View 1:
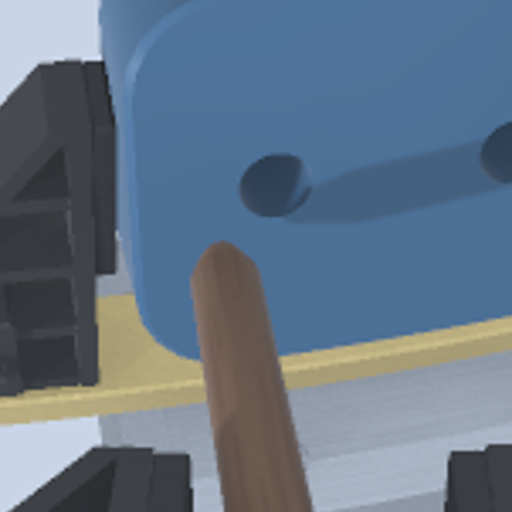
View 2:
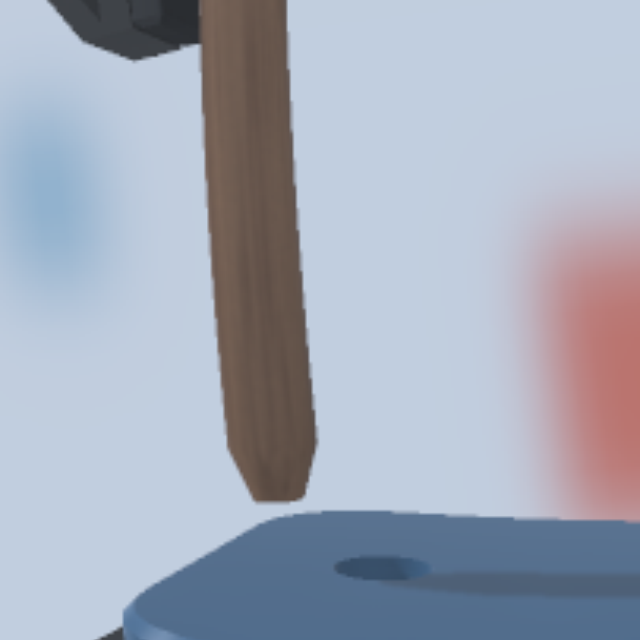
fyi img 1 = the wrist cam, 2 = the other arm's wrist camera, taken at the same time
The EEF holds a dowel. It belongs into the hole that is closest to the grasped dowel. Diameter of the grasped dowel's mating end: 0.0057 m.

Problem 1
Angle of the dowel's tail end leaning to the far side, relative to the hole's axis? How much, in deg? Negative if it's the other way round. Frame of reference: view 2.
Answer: +2
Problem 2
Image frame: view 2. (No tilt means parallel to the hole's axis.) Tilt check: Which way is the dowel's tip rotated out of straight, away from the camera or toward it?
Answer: The tip is rotated 2° toward the camera.
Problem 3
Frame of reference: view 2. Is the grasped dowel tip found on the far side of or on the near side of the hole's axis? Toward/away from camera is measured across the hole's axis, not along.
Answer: near side
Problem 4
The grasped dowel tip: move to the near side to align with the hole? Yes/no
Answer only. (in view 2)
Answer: no
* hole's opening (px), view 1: (276, 186)
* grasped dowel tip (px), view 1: (221, 257)
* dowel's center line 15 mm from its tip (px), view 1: (241, 368)
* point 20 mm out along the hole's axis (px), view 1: (340, 322)
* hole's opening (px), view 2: (383, 568)
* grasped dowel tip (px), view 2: (278, 499)
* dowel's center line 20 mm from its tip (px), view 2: (250, 180)
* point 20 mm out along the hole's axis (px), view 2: (381, 260)
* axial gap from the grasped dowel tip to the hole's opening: 5 mm
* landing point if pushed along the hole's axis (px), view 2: (281, 572)
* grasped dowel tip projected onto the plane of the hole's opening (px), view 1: (210, 226)
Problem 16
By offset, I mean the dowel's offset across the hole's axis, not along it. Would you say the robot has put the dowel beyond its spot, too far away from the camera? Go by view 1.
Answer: Yes
